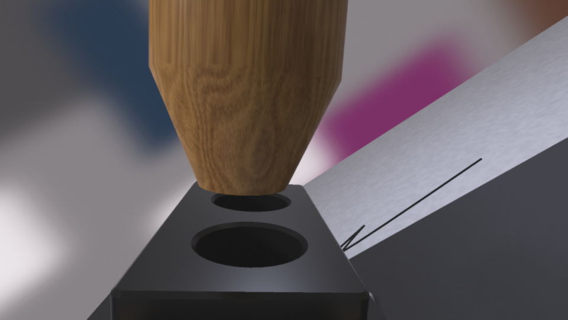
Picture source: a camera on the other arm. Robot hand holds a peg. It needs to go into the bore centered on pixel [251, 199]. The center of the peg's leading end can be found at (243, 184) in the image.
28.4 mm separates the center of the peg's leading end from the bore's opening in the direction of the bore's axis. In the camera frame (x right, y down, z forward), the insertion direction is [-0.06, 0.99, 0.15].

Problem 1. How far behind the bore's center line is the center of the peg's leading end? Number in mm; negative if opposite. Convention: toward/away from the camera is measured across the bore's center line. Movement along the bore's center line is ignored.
-92.7
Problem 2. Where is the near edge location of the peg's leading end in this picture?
(241, 195)
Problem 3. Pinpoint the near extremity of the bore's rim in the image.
(251, 210)
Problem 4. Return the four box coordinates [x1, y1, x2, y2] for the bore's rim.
[213, 190, 288, 210]
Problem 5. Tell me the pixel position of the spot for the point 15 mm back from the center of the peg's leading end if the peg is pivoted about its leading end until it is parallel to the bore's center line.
(247, 96)
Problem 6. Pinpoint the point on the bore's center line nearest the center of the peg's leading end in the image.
(254, 137)
